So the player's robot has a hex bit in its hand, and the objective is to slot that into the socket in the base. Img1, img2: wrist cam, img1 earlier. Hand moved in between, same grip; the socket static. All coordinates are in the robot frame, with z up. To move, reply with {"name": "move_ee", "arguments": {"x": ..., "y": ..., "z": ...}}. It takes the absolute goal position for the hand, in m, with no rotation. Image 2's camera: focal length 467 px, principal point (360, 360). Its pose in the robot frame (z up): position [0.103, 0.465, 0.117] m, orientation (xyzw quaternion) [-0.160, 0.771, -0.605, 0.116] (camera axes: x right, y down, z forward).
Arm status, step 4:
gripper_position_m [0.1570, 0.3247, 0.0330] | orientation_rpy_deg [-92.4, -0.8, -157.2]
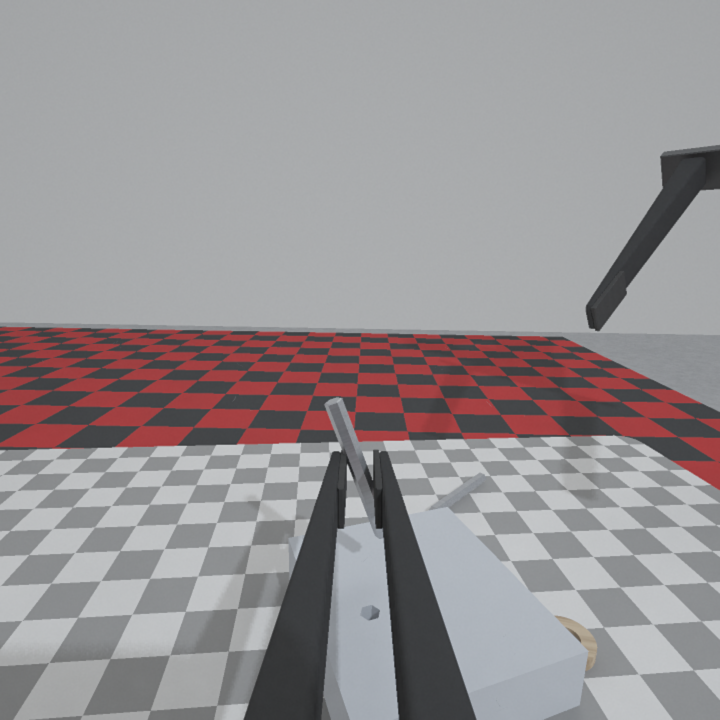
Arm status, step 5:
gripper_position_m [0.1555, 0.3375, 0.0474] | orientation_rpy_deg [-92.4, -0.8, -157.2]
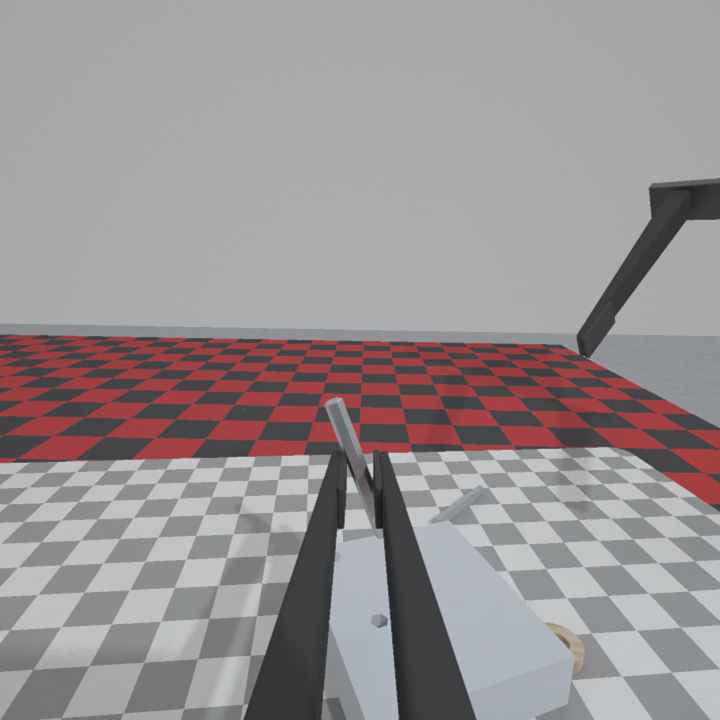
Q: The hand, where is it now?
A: [0.1555, 0.3375, 0.0474]
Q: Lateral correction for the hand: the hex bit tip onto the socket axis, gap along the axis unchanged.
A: {"name": "move_ee", "arguments": {"x": 0.1550, "y": 0.3406, "z": 0.0474}}
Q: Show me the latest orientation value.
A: [-92.4, -0.8, -157.2]
